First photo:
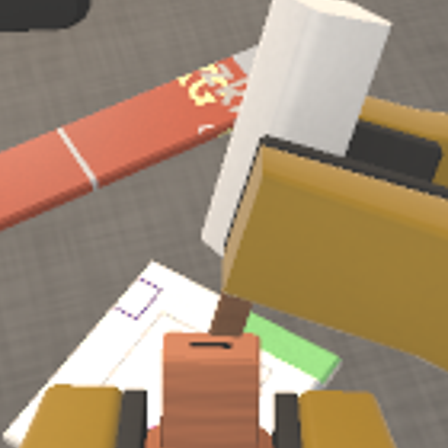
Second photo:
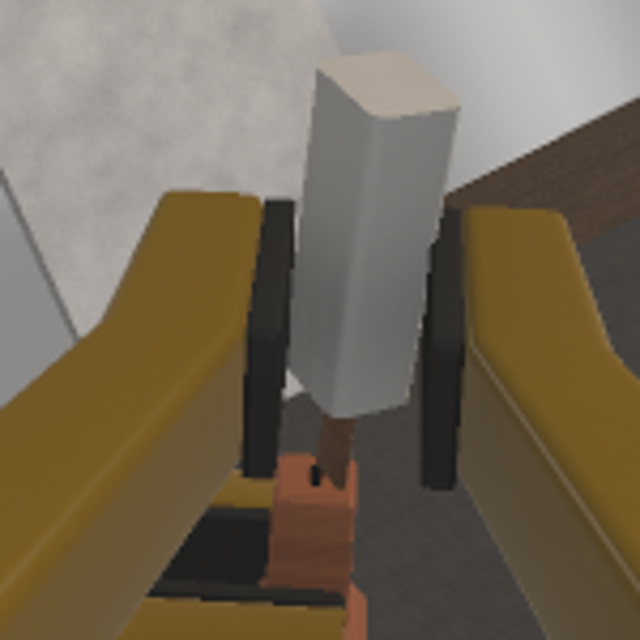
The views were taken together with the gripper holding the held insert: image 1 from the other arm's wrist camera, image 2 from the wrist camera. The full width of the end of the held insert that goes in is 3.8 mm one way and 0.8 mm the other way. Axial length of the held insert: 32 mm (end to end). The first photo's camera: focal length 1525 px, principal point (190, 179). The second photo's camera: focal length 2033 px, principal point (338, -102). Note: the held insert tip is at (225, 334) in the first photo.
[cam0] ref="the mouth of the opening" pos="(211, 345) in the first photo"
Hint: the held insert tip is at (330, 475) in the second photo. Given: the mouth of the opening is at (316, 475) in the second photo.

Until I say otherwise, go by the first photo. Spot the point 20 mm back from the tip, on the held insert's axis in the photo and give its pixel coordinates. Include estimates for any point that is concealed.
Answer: (291, 133)
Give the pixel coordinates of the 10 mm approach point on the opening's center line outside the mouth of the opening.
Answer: (213, 244)
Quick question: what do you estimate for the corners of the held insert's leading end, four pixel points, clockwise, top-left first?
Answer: (206, 332), (238, 333), (243, 337), (210, 336)
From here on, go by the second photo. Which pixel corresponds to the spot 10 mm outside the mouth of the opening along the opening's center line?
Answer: (325, 342)
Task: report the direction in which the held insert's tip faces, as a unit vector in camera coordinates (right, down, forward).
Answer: [-0.12, 0.93, 0.35]
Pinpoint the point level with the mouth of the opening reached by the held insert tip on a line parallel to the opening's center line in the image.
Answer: (329, 482)
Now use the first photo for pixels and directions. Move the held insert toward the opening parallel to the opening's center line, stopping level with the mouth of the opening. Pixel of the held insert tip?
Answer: (224, 340)
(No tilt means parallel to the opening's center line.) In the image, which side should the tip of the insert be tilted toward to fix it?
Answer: Right
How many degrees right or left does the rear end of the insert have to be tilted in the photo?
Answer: 16° left.
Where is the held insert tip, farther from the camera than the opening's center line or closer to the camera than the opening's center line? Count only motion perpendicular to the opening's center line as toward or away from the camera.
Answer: farther
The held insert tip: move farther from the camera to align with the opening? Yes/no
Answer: no
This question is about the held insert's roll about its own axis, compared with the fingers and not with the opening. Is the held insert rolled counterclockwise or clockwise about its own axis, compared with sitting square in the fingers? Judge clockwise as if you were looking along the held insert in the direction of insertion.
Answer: counterclockwise
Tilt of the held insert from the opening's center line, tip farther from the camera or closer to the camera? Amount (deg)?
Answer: 4° closer
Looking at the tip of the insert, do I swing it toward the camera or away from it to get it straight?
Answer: Away
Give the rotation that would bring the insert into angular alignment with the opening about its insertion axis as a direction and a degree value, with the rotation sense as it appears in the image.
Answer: clockwise 32 deg
